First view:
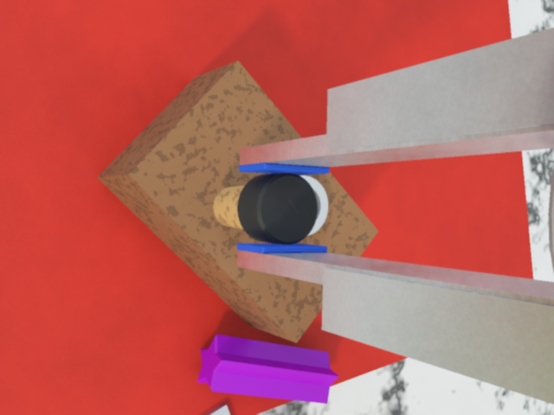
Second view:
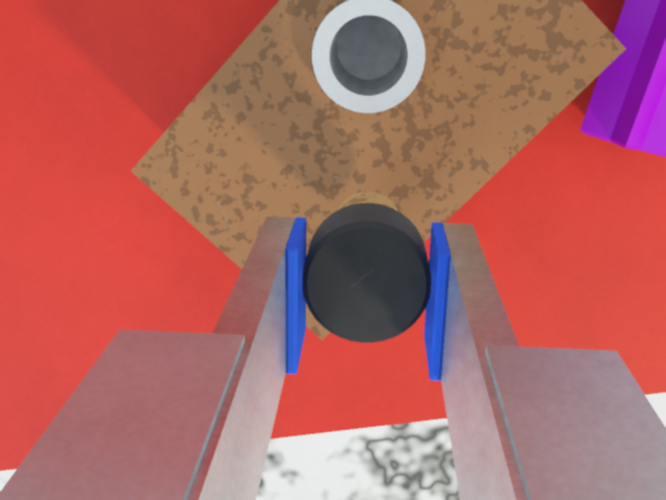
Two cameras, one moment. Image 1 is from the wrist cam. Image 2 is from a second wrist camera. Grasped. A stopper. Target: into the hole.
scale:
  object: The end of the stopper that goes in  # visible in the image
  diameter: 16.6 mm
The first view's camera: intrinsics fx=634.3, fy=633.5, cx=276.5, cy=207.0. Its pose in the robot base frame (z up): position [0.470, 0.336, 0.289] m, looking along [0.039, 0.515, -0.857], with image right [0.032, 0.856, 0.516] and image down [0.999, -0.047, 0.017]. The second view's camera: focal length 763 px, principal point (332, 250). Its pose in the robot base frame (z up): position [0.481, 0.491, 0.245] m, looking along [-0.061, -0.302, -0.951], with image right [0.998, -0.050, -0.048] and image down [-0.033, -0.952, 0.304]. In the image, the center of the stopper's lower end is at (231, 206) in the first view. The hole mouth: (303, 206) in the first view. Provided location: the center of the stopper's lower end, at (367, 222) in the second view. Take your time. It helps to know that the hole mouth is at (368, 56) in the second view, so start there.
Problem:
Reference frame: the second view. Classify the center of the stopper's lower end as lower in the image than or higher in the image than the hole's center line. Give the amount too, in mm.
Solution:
37 mm lower
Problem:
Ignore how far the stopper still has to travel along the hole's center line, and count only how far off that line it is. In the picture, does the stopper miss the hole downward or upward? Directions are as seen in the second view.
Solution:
It misses downward in the picture.
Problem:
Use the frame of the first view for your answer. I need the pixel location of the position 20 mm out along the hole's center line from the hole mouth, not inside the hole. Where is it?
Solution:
(331, 206)
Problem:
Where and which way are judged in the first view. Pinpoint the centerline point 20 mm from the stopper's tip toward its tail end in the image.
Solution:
(257, 207)
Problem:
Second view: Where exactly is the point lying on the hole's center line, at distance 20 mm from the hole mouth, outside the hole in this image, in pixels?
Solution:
(368, 62)
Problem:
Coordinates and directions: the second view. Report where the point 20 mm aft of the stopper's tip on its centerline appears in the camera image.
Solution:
(367, 249)
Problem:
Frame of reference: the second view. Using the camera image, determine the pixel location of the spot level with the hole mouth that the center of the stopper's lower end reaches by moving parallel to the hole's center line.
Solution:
(367, 215)
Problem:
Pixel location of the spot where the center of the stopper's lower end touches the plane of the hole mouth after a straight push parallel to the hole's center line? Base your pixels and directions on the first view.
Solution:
(223, 206)
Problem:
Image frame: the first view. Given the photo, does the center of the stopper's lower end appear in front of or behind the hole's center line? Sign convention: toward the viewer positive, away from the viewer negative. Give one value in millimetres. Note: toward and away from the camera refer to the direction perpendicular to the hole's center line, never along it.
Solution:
37
